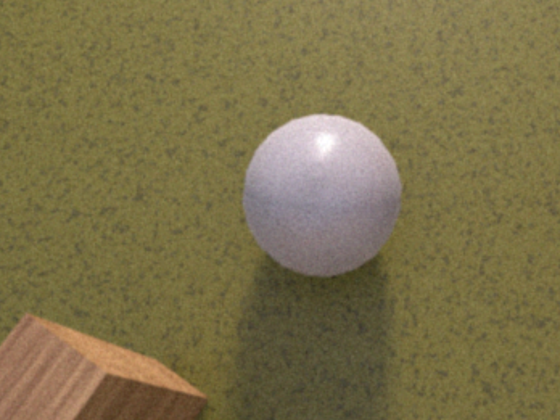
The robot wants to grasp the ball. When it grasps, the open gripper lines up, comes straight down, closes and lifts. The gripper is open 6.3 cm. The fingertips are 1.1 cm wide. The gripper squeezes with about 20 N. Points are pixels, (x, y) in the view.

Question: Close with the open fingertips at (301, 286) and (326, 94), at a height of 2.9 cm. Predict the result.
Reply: It's held firmly, and lifts cleanly.
